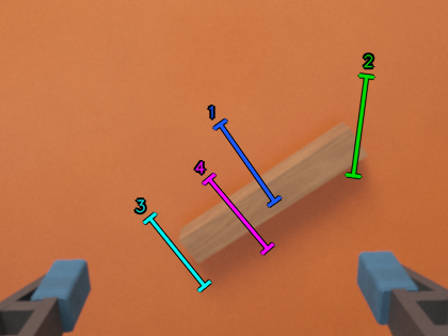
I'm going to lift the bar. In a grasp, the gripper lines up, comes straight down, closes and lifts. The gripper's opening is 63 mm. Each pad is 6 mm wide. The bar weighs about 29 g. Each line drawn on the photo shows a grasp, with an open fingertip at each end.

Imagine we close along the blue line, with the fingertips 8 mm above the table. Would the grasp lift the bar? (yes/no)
no
